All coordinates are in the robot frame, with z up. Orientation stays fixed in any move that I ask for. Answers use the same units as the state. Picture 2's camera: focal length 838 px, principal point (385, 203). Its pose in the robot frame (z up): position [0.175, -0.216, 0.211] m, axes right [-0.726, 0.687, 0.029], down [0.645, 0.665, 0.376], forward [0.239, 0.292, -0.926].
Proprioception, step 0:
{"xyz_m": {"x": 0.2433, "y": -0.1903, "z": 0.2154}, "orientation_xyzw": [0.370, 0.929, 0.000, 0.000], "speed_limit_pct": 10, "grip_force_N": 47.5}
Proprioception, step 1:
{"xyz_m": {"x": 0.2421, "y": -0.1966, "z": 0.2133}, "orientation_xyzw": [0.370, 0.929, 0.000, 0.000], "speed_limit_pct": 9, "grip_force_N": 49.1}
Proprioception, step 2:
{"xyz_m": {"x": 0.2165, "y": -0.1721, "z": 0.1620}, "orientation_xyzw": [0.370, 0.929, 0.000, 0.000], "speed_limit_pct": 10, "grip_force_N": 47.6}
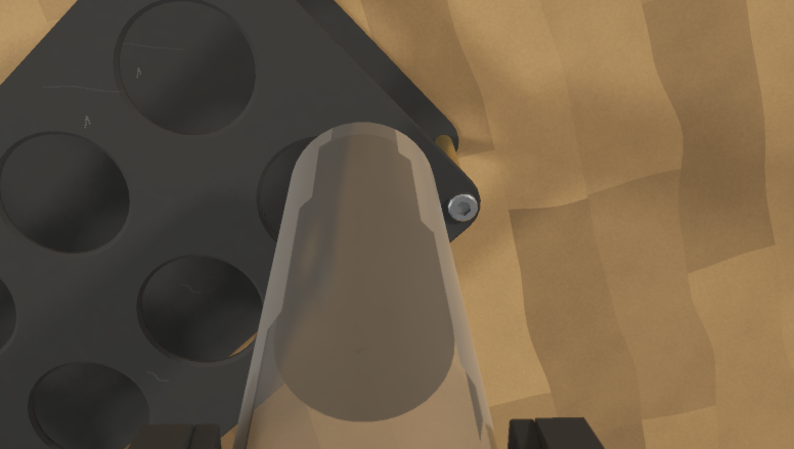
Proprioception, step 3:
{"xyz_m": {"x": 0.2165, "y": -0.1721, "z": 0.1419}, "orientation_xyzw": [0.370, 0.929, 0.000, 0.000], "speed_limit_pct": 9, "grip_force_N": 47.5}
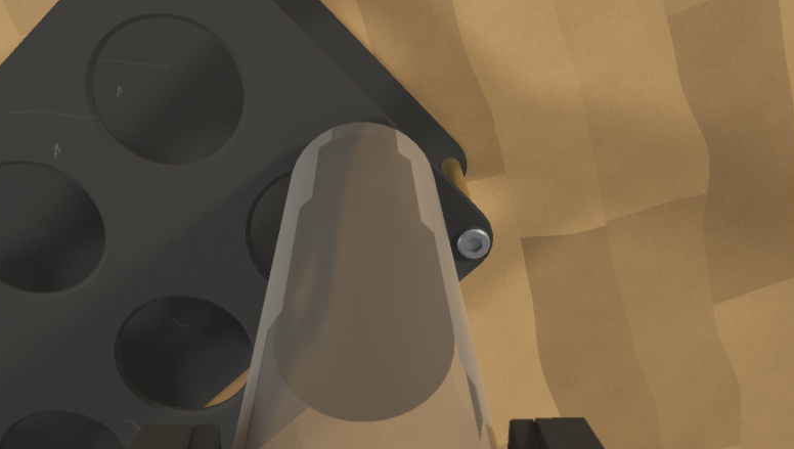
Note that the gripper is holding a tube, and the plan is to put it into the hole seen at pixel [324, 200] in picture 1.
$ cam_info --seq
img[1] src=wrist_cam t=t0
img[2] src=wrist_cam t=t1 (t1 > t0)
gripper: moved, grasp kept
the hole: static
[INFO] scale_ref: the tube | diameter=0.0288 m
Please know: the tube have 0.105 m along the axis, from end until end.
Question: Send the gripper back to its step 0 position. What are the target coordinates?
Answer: {"x": 0.2433, "y": -0.1903, "z": 0.2154}
